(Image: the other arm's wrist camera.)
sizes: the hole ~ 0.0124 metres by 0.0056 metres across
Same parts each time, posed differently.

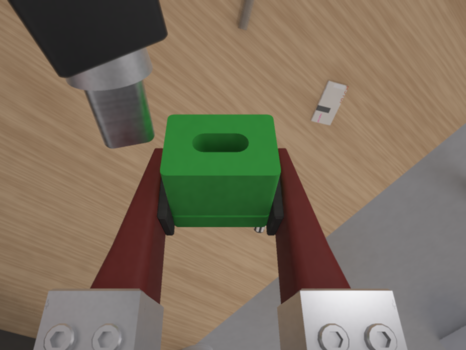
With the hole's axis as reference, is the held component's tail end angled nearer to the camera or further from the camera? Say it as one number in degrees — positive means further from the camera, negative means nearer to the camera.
7
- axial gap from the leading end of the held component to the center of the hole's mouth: 0.5 mm

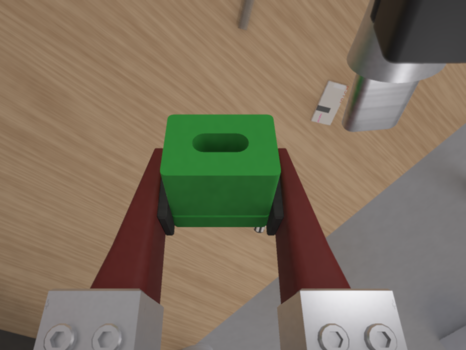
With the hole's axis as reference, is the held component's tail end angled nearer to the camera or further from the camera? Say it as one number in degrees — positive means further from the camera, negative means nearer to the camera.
-6
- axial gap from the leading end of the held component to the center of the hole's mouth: 4.8 mm

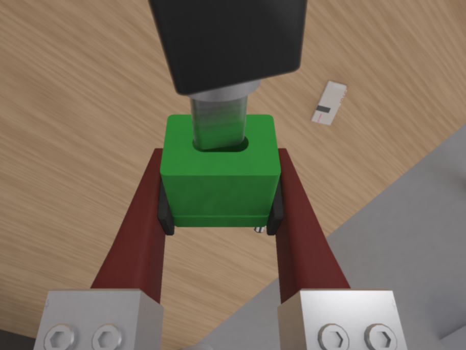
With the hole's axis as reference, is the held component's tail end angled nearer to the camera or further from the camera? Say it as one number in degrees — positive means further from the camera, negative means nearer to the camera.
0
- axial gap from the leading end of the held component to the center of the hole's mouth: 0.6 mm

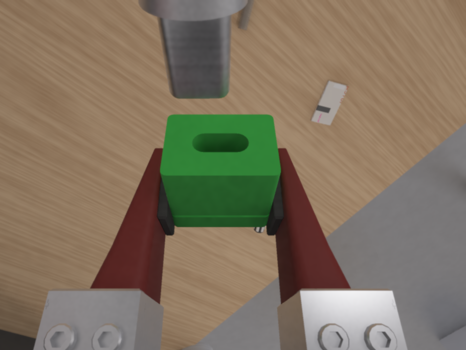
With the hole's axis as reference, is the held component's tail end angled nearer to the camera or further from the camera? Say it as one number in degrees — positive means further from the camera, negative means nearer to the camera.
0
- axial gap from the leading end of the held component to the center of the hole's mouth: 13.6 mm

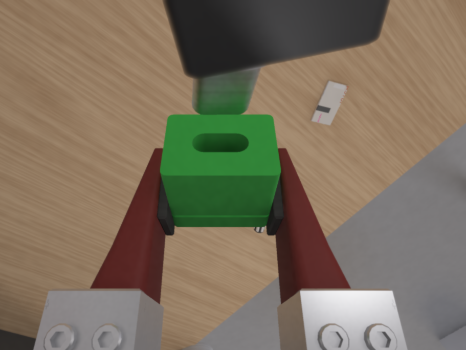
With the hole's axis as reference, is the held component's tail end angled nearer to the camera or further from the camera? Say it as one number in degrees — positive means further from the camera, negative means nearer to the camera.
-12
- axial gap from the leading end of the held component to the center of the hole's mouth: 10.1 mm

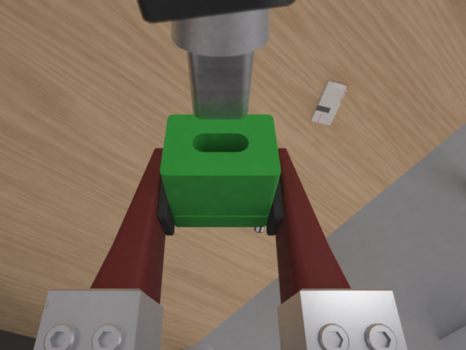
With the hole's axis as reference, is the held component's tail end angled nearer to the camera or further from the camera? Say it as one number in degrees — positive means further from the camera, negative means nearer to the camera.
0
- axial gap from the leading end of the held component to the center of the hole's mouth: 8.6 mm

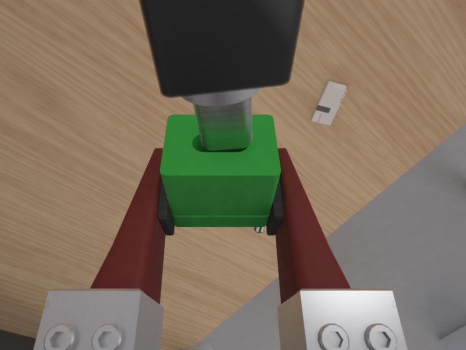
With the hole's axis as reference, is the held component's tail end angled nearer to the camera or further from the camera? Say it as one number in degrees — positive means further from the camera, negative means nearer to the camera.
-1
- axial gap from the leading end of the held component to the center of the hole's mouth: 0.7 mm

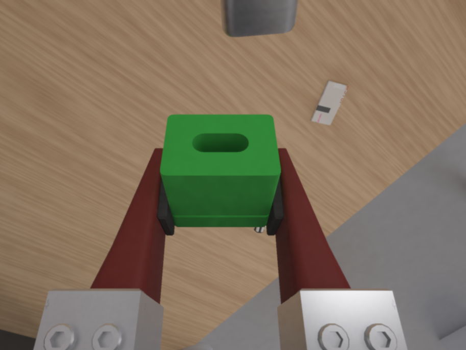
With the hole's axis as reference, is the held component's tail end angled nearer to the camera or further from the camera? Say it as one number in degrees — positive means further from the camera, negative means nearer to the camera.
0
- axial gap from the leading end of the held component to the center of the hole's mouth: 25.2 mm
